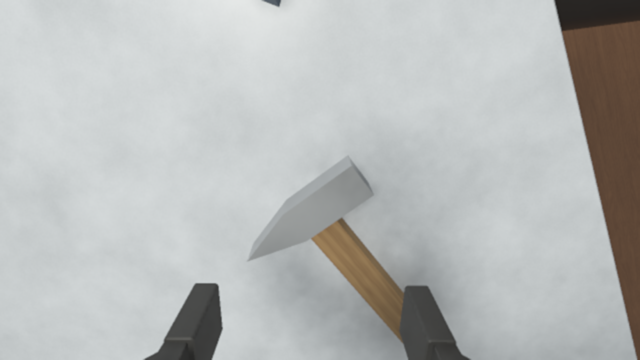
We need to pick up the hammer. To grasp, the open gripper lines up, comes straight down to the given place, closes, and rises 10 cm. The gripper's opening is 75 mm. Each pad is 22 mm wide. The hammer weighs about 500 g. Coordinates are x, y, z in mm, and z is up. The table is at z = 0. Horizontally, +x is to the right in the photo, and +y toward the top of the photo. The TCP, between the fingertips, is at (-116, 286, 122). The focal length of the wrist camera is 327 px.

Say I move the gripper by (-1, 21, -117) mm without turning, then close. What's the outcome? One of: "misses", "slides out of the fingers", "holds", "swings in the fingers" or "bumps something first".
bumps something first

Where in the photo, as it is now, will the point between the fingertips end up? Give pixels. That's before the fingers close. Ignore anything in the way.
(312, 172)
